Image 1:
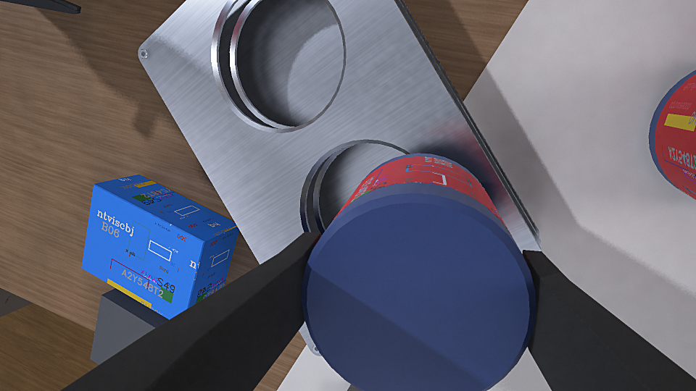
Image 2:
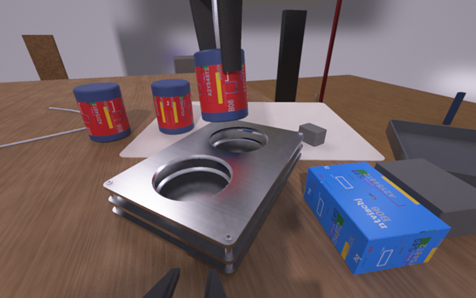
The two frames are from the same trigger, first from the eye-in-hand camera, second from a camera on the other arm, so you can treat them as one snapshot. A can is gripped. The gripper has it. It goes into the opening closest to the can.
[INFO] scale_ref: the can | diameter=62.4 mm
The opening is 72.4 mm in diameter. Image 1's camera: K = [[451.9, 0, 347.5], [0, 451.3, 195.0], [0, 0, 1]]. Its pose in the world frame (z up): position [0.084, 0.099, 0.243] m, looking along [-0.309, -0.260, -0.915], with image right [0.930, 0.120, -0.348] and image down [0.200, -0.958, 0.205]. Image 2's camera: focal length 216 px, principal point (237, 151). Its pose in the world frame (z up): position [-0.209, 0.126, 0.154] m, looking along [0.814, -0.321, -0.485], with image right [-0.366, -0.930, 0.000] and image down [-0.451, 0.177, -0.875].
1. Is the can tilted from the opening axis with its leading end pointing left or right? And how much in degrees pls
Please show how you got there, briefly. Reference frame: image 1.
Leading end at (419, 223)
50 mm back along its center line: (416, 265)
If it were straight, that would be at (389, 262)
The difference has a component of 27.0 px right
At about 2.95 px/mm, that's 27.0 / 2.95 = 9.2 mm
Its back end leans asin(9.2 / 50) = 11° that way, so its leading end points left
Answer: Left, 11°

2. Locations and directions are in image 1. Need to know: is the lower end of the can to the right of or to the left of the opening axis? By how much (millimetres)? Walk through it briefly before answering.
Leading end at (419, 223), opening at (368, 215)
Gap along the axis ≈ 19.2 mm
Pushed straight in, it lands at (427, 212)
Its miss has a component of 59.0 px right
Scale that way ≈ 2.0 px/mm
Offset = 59.0 / 2.0 = 29.5 mm
Answer: Right, 29.5 mm

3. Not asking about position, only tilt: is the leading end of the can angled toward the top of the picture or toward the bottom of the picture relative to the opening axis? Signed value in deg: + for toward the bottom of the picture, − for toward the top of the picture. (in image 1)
0

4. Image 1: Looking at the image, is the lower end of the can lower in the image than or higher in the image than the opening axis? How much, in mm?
Higher, 4.2 mm
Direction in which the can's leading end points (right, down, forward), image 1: [0.17, -0.22, 0.96]
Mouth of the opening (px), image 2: (238, 138)
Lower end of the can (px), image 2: (225, 117)
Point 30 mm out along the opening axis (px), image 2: (238, 115)
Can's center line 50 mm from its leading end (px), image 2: (221, 78)
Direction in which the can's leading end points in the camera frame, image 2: [0.08, 0.94, 0.33]
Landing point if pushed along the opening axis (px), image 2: (225, 130)

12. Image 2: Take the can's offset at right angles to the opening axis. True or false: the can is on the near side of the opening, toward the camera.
False

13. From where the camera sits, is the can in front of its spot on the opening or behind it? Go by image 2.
behind
